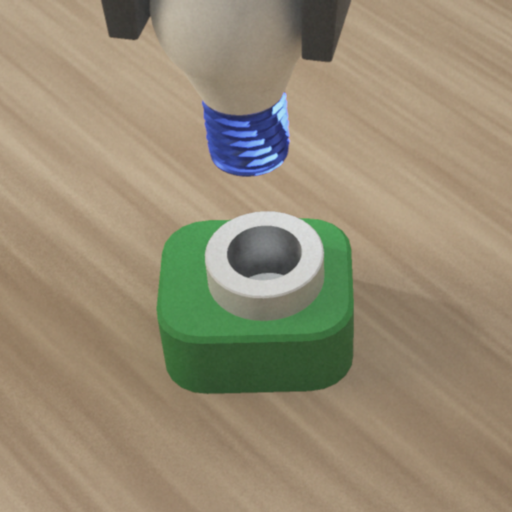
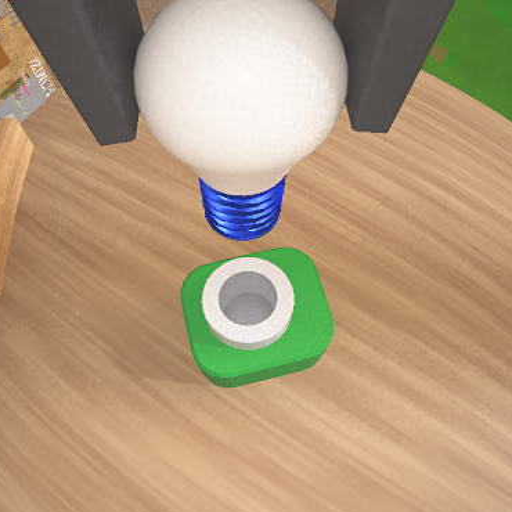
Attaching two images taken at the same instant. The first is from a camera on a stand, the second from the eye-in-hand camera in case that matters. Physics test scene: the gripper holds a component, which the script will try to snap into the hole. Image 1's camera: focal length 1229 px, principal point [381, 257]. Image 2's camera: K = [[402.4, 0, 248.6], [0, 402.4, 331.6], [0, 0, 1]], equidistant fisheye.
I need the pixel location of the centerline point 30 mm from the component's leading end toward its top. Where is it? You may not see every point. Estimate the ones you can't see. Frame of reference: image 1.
[236, 33]
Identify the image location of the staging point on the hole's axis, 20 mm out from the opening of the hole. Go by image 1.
[260, 190]
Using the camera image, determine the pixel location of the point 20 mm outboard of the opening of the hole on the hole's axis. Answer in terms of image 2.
[245, 267]
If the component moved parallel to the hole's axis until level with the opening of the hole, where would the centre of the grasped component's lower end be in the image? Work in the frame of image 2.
[246, 279]
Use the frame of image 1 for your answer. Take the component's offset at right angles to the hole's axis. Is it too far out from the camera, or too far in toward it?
Too far in toward the camera, 6 mm.
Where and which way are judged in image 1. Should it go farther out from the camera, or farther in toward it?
Farther out from the camera, 6 mm.
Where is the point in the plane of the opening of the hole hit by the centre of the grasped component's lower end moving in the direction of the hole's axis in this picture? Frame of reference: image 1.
[258, 270]
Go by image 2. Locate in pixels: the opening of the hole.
[247, 297]
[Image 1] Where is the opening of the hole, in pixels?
[264, 252]
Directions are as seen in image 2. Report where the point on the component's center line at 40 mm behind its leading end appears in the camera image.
[240, 56]
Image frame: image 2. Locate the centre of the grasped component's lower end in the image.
[242, 209]
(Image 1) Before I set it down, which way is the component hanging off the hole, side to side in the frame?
Left
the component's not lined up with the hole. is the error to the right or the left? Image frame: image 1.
to the left
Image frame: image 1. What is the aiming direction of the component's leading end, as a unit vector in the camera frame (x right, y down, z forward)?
[0.00, 0.69, 0.73]
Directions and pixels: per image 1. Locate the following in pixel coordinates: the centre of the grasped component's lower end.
[249, 151]
